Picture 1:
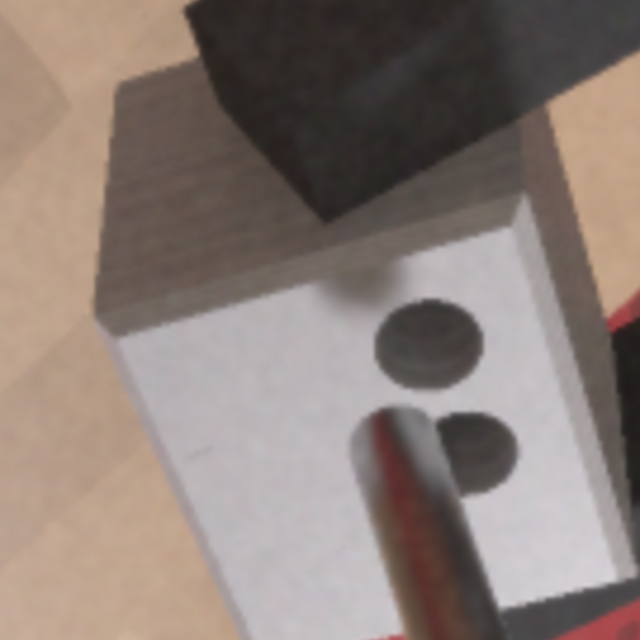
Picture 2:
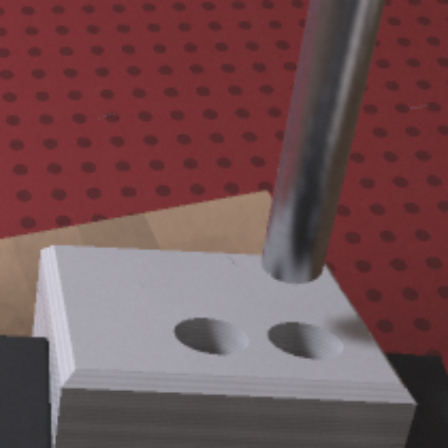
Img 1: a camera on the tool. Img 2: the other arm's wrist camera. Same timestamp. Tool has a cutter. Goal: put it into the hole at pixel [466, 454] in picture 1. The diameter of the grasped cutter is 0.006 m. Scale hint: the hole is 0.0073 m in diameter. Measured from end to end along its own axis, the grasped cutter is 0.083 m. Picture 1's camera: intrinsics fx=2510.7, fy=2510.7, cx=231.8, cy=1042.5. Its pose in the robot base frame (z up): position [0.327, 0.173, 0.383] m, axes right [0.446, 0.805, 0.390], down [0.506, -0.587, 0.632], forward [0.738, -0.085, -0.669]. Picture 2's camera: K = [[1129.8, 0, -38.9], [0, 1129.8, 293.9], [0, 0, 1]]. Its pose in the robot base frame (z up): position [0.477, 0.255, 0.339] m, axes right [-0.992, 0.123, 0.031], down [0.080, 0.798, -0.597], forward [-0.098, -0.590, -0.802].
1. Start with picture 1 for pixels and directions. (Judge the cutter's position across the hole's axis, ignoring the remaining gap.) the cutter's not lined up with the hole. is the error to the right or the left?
to the left

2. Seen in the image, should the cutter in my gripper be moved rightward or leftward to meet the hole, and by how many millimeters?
Rightward, 5.0 mm

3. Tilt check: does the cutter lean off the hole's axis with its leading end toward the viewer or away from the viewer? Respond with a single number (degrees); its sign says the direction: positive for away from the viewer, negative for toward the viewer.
-1

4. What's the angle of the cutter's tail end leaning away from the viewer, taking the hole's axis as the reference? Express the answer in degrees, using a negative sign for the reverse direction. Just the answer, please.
1

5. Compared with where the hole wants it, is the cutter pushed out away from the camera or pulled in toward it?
Pulled in
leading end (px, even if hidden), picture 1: [390, 437]
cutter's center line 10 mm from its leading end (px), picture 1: [423, 535]
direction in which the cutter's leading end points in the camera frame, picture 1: [-0.17, -0.77, 0.62]
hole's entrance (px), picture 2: [211, 335]
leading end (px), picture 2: [290, 269]
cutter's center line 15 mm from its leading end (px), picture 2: [318, 137]
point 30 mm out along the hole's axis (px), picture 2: [265, 35]
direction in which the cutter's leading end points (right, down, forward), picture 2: [0.01, 0.79, 0.62]
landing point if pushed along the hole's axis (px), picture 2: [279, 323]
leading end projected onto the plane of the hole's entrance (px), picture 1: [389, 379]

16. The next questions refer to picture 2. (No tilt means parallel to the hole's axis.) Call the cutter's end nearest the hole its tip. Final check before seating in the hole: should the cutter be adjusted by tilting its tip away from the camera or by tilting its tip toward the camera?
It should be adjusted by tilting its tip 11° toward the camera.

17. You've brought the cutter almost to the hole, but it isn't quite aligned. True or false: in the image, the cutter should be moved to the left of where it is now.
True

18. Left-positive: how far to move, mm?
6.3 mm
